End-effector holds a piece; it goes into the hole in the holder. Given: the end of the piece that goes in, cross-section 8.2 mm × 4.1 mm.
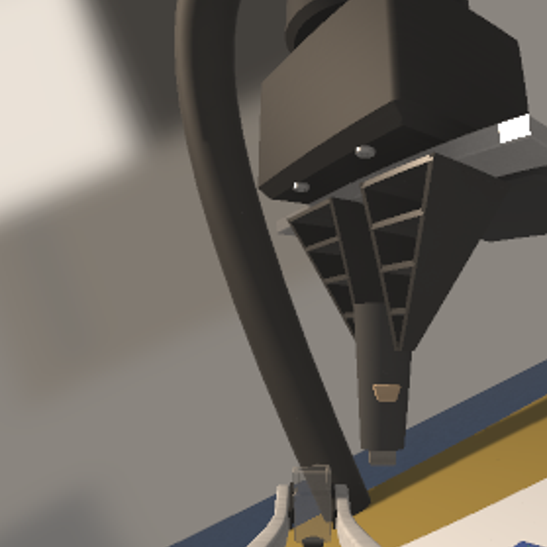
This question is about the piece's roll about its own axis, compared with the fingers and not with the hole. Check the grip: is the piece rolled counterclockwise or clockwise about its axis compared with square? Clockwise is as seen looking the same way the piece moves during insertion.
clockwise
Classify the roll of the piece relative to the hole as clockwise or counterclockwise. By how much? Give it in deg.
Unclear from this view: somewhere between 29° clockwise and 7° counterclockwise. A closer look or another angle would help.
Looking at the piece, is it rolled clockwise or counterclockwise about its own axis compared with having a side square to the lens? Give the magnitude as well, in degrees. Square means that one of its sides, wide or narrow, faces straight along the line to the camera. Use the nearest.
Hard to tell from this view: somewhere between 7° clockwise and 29° counterclockwise. A closer look or another angle would help.
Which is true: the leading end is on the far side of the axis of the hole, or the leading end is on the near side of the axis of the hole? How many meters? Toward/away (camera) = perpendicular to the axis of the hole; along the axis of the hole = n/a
Unclear from this view: probably between 0.0000 m and 0.0100 m to the far side. I'd look again from closer, or from another side.
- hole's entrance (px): (312, 468)
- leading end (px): (382, 463)
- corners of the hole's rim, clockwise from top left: (298, 467), (325, 466), (326, 470), (298, 470)
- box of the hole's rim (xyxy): [298, 466, 326, 470]
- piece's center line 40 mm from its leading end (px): (384, 334)
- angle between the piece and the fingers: 0°
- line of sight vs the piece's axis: 76°
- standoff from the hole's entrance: 0.0008 m
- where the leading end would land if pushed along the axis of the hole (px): (382, 466)
